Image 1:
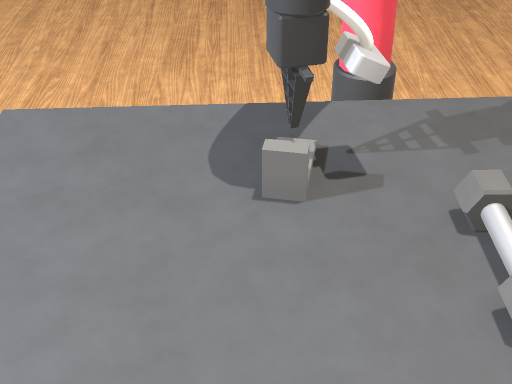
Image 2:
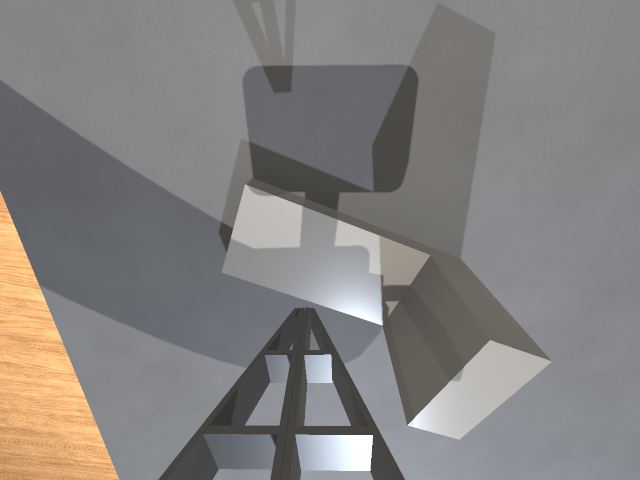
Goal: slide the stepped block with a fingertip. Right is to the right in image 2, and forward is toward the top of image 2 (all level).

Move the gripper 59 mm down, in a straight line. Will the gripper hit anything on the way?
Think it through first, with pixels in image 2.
Path of the gripper's tip: [305, 318] to [314, 240]
Height above the table: 50 mm to -10 mm
After 38 mm, a finger hits the stepped block at [318, 251].
Answer: Yes.
